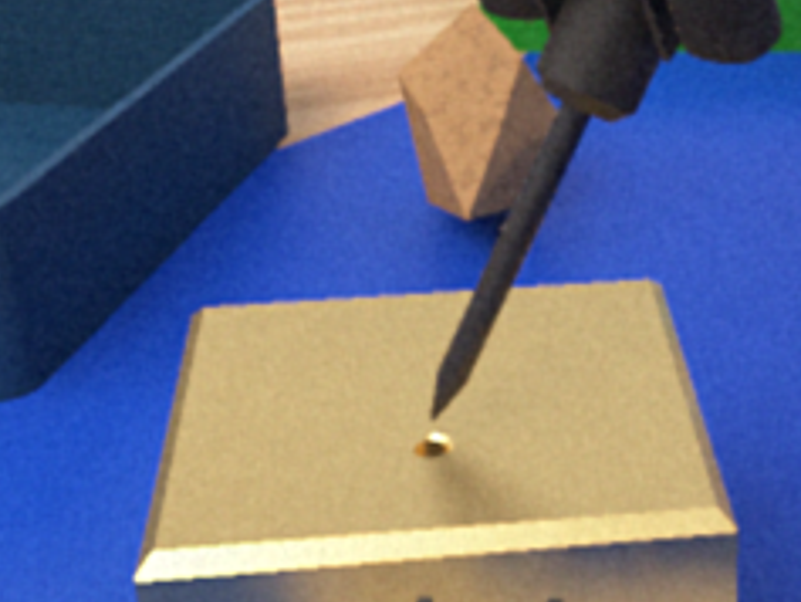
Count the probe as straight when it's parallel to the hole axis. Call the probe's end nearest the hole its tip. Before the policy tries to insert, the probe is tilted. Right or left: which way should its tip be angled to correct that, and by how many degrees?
Right, 28 degrees

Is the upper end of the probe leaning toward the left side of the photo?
No

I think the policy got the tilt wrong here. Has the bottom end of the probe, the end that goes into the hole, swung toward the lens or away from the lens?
toward

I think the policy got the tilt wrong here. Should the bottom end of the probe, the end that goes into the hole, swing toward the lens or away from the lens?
away

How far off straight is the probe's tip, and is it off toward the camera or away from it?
13°, toward the camera

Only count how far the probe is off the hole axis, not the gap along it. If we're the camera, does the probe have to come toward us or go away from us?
toward us

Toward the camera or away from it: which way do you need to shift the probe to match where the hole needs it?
Toward

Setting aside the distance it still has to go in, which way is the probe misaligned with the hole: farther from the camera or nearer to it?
Farther
